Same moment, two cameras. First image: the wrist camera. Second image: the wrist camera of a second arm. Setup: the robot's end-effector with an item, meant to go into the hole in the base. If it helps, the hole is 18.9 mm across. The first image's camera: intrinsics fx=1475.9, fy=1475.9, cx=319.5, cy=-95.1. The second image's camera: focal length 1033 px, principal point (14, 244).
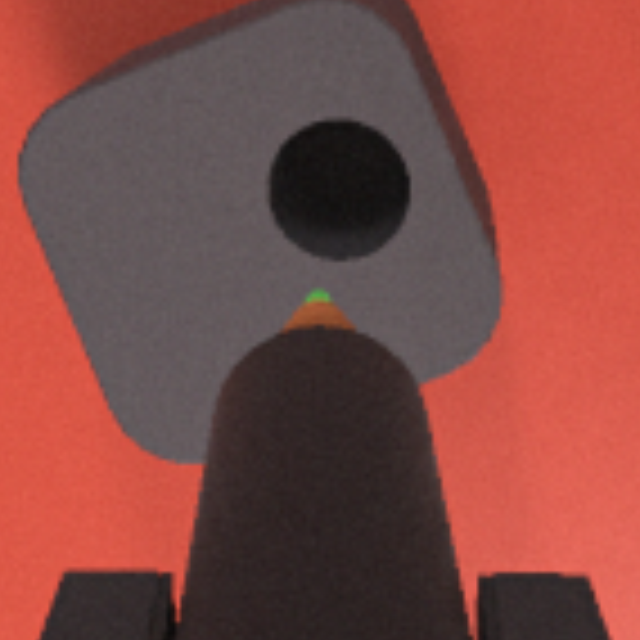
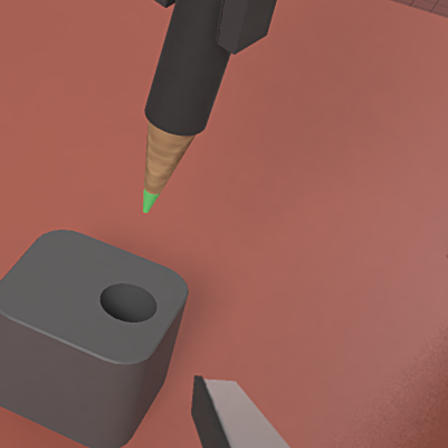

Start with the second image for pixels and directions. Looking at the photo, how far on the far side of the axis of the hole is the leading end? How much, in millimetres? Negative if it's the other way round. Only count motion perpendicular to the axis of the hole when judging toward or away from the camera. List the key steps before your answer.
The second image: leading end at (145, 210), hole at (128, 302)
The first image: leading end at (318, 298), hole at (338, 189)
Let g be the gap along the axis, d the offset away from the second image's camera, and s the offset to the right in the second image
s ≈ -0.8 mm
In the second image it looks 28.0 mm out along the axis: 0.76 g + 0.65 d = 28.0
In the first image it looks 1.1 mm across the axis (right is positive): -0.8 d + 0.59 s = 1.1
Solving: g = 38.5 mm, d = -2.0 mm
Answer: -2.0
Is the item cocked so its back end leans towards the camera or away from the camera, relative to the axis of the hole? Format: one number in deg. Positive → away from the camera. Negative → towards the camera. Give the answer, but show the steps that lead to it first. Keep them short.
If it were straight, the item would be seen about 54° from end-on
It's seen about 52° from end-on
Its back end leans 54 - 52 = 2° towards the camera, so its leading end points away from the camera
Answer: -2
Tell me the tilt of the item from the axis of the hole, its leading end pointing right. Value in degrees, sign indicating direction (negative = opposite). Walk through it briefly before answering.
Leading end at (145, 210)
50 mm back along its center line: (189, 71)
If it were straight, that would be at (177, 64)
The difference has a component of 13.2 px right
At about 3.73 px/mm, that's 13.2 / 3.73 = 3.5 mm
Its back end leans asin(3.5 / 50) = 4° that way, so its leading end points left
Answer: -4
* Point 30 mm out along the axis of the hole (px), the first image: (319, 254)
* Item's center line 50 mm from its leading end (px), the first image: (321, 516)
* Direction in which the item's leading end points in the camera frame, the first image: [-0.01, -0.05, 1.00]
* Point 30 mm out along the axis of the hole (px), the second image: (144, 230)
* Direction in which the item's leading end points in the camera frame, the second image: [-0.15, 0.73, 0.67]
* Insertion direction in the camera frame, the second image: [-0.09, 0.78, 0.62]
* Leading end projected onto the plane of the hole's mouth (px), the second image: (125, 306)
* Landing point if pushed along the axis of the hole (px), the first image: (343, 205)
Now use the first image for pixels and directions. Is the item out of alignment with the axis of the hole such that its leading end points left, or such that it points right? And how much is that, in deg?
Left, 5°
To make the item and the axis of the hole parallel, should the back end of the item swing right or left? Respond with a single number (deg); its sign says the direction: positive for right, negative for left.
-5
